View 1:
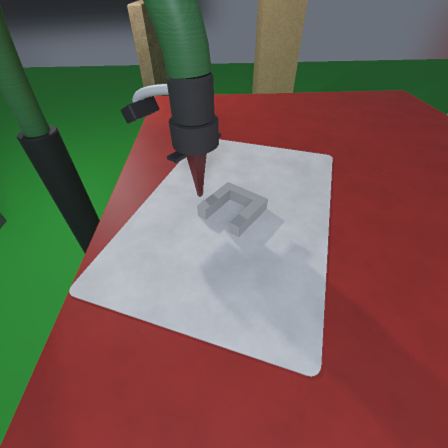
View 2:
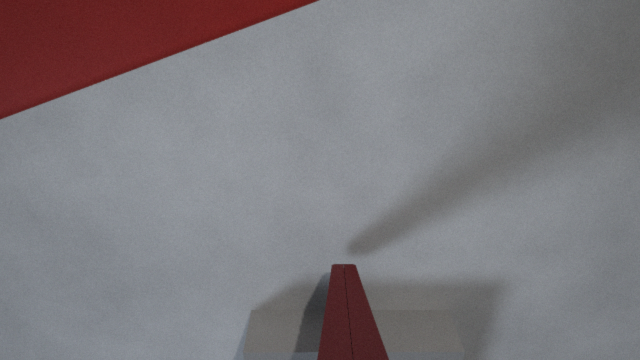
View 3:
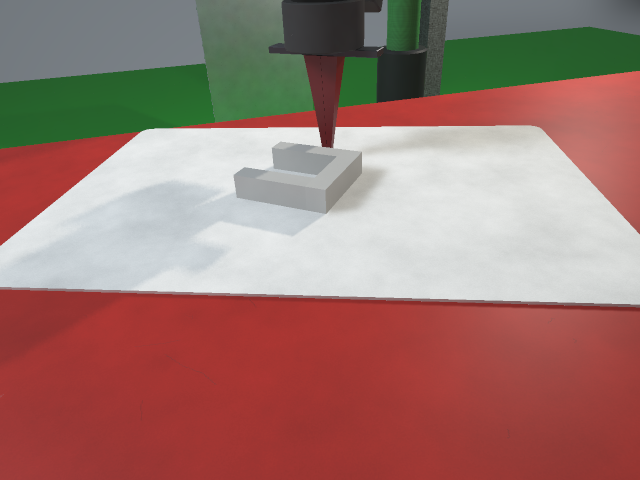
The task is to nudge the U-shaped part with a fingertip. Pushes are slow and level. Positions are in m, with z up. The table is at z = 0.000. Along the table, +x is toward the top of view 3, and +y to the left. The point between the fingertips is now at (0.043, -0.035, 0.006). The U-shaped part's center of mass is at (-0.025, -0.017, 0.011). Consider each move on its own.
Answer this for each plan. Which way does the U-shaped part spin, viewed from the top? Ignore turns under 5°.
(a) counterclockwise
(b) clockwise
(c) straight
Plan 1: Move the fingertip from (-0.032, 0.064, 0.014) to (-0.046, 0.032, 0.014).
a
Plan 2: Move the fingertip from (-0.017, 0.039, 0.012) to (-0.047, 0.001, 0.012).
a
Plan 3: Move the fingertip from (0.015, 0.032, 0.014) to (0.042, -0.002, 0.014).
b
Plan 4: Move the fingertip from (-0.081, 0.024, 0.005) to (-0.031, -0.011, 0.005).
c
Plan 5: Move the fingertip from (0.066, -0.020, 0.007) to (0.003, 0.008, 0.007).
a
